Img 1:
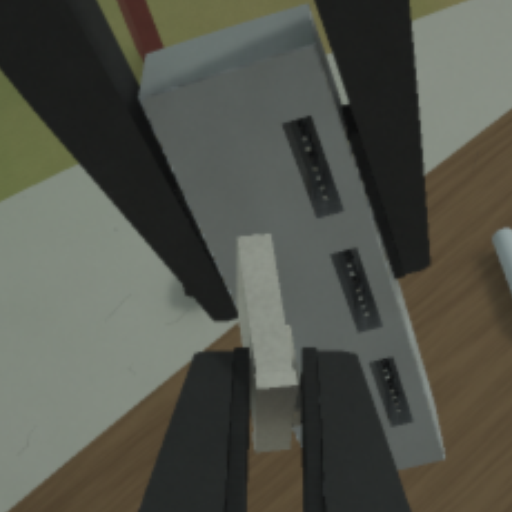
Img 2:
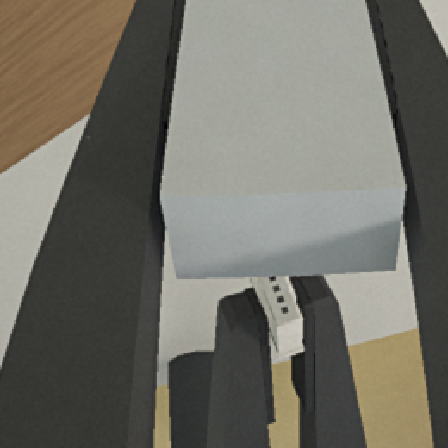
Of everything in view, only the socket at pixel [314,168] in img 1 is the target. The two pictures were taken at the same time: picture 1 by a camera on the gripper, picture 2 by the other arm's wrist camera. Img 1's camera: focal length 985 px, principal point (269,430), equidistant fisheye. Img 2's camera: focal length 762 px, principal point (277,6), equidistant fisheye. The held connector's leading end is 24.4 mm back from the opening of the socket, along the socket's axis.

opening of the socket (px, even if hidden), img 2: (332,161)

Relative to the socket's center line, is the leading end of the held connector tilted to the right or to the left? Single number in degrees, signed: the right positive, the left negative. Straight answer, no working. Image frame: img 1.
-5

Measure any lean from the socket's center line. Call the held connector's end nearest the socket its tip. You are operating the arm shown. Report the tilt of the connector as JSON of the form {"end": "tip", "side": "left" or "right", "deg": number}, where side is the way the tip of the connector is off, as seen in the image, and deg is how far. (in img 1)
{"end": "tip", "side": "left", "deg": 5}

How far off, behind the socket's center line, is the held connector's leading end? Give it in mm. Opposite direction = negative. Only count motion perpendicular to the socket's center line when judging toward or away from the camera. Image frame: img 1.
+1
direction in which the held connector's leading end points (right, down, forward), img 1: [-0.13, -0.91, 0.39]
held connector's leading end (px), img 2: (270,272)
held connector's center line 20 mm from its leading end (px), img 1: (271,399)
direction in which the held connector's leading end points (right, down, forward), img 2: [-0.02, -0.61, -0.79]
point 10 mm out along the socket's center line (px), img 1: (318,203)
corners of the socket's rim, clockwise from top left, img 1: (281,123), (311,115), (344,211), (316,218)
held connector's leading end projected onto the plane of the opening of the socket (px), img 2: (263,171)

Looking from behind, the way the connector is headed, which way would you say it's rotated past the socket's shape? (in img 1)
Clockwise.

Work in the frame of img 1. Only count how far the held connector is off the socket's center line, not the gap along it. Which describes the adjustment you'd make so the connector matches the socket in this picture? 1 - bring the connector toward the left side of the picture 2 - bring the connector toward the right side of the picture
2

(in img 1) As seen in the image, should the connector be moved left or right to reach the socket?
Right
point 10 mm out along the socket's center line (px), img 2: (331,207)
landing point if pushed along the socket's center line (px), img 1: (250,178)

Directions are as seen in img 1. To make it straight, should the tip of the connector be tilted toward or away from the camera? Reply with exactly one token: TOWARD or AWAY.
AWAY

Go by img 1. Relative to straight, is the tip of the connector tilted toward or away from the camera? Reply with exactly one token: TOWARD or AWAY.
TOWARD
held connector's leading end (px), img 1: (253,272)

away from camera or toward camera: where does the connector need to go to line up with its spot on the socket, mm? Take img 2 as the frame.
away from camera, 2 mm

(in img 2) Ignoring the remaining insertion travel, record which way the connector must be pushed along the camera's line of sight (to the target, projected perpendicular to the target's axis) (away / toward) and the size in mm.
Away, 2 mm

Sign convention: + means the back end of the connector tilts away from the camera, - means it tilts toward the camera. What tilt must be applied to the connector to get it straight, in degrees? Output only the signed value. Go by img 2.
-20

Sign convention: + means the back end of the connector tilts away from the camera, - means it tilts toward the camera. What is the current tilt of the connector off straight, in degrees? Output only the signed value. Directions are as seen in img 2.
+20
